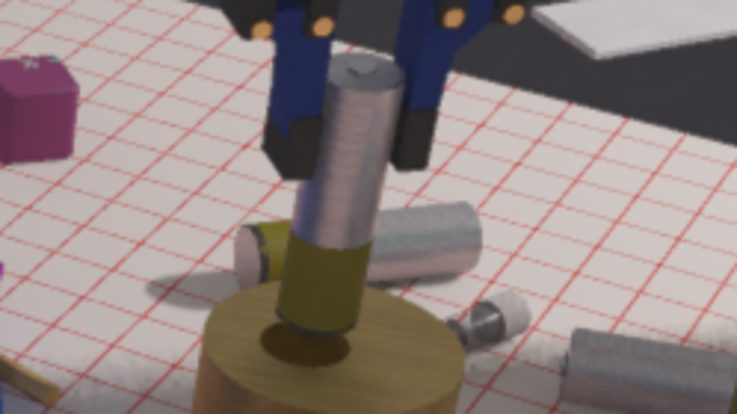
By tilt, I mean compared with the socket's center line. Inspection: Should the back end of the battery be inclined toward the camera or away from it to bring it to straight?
The back end should be inclined 2° away from the camera.
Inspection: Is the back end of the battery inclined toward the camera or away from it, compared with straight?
The back end is inclined 2° toward the camera.
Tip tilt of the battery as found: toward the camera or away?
As found, the tip is tilted 2° away from the camera.
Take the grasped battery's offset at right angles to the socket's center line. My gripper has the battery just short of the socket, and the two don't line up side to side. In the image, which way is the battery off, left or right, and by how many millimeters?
Right, 1.8 mm
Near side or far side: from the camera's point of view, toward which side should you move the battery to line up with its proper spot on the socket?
Near side
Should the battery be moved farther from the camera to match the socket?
No
